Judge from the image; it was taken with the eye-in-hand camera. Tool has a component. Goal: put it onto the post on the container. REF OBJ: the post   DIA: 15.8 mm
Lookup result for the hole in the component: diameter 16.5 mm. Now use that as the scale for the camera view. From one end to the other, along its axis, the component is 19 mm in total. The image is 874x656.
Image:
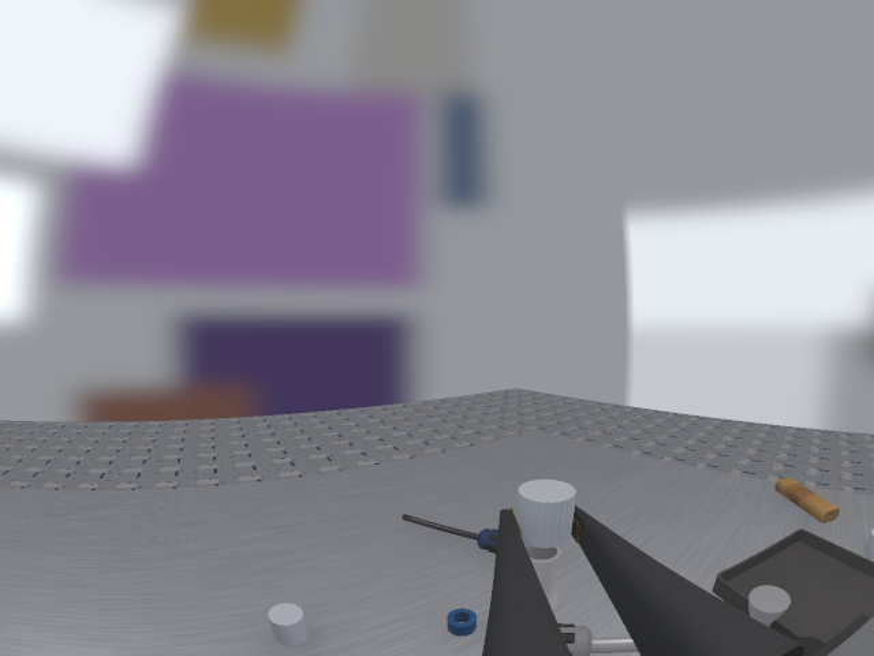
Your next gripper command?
It's lined up and straight, so guide it straight on.
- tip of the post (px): (540, 550)
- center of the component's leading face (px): (542, 533)
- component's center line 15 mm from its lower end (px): (546, 499)
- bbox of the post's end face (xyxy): [520, 540, 561, 561]
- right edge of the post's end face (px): (561, 551)
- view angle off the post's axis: 57°
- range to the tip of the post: 15.8 cm
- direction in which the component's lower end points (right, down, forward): [0.00, 1.00, 0.00]
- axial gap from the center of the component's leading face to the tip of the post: 8.1 mm
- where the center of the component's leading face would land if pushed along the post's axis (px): (540, 550)
